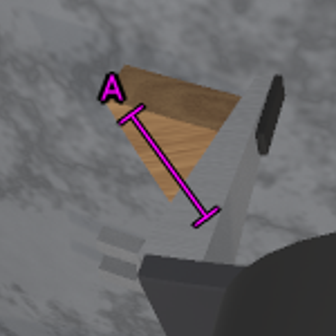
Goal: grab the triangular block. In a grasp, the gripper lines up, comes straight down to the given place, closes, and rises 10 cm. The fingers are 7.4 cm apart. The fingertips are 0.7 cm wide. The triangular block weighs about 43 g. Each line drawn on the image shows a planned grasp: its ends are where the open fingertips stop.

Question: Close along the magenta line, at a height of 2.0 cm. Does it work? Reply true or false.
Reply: false
